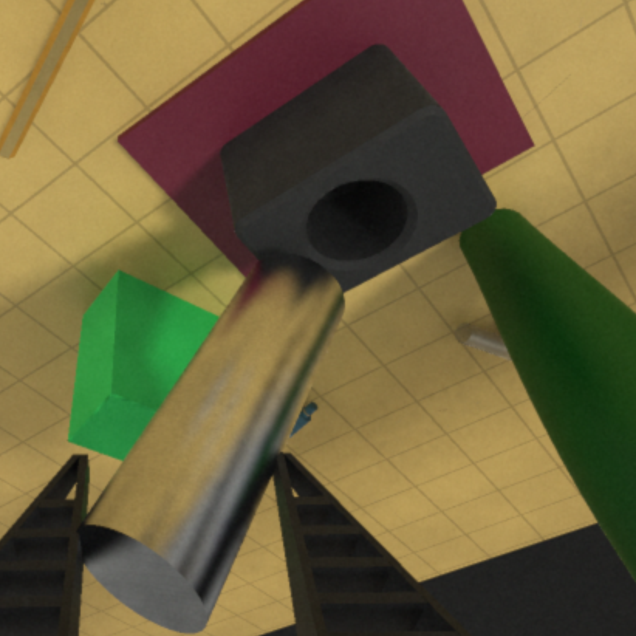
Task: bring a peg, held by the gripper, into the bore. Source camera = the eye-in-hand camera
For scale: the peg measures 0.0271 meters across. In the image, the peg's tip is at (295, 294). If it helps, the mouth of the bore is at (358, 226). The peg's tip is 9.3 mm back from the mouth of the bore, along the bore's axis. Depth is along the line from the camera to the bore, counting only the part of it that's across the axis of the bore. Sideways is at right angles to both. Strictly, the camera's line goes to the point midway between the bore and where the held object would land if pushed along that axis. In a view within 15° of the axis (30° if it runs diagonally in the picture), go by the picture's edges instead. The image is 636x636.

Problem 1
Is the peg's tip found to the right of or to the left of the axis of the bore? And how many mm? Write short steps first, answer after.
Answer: Leading end at (295, 294), bore at (358, 226)
Gap along the axis ≈ 9.3 mm
Pushed straight in, it lands at (288, 272)
Its miss has a component of 81.3 px to the left
Scale that way ≈ 3.69 px/mm
Offset = 81.3 / 3.69 = 22.0 mm
Answer: Left, 22.0 mm
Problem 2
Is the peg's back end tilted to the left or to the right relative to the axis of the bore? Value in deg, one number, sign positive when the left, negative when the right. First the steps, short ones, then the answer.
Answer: Leading end at (295, 294)
50 mm back along its center line: (219, 430)
If it were straight, that would be at (341, 458)
The difference has a component of 105.1 px to the left
At about 4.67 px/mm, that's 105.1 / 4.67 = 22.5 mm
Its back end leans asin(22.5 / 50) = 27° that way, so its leading end points to the right
Answer: 27
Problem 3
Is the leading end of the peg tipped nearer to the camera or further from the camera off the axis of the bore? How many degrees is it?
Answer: Further, 13°
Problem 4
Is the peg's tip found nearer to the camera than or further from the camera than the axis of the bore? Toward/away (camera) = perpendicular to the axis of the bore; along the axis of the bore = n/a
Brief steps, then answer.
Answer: Leading end at (295, 294), bore at (358, 226)
Gap along the axis ≈ 9.3 mm
Pushed straight in, it lands at (288, 272)
Its miss has a component of 21.4 px further from the camera
Scale that way ≈ 2.73 px/mm
Offset = 21.4 / 2.73 = 7.8 mm
Answer: Further
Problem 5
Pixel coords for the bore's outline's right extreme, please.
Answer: (409, 209)
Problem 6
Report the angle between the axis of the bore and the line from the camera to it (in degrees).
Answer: 40°
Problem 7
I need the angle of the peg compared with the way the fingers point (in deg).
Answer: 30°
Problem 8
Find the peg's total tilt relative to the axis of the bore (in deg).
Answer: 30°
